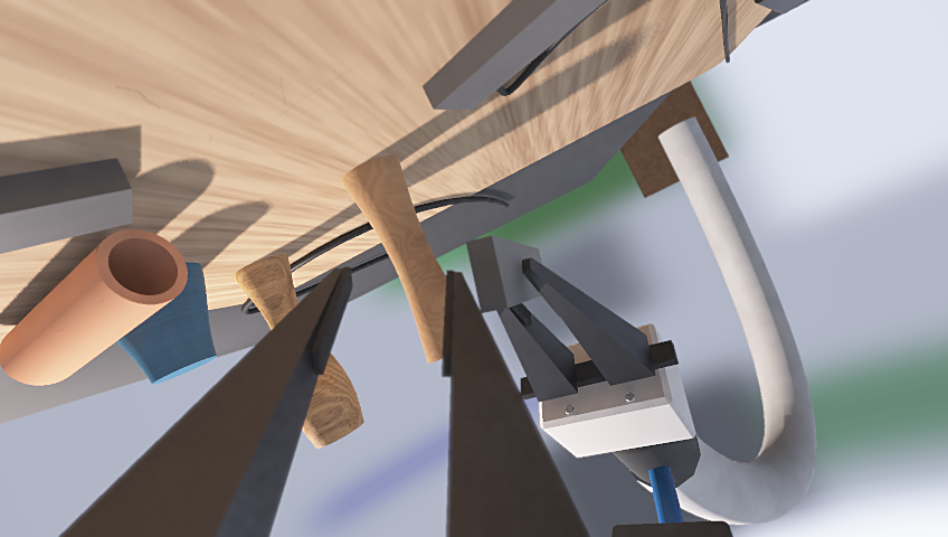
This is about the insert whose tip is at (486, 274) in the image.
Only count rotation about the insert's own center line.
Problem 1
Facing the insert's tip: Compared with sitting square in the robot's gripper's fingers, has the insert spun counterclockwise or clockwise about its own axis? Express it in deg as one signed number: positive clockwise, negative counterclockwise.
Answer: +6.2
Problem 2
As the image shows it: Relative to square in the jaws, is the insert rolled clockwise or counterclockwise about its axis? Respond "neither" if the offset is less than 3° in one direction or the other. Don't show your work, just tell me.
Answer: Clockwise
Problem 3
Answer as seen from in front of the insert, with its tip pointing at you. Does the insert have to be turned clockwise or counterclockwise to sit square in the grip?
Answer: Counterclockwise
